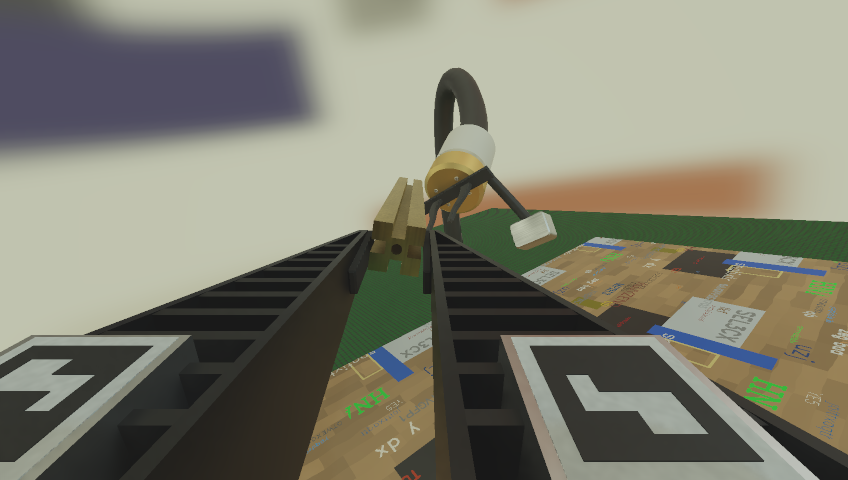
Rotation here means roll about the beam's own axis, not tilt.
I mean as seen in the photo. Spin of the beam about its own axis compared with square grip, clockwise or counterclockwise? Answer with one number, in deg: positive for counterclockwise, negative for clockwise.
-9
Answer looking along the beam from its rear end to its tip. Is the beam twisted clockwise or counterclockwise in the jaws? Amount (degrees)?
9° clockwise
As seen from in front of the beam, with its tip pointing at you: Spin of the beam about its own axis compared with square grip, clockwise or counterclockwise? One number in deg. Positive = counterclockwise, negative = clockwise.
9
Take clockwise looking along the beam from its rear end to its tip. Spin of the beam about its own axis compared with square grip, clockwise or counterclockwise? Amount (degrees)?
9° clockwise
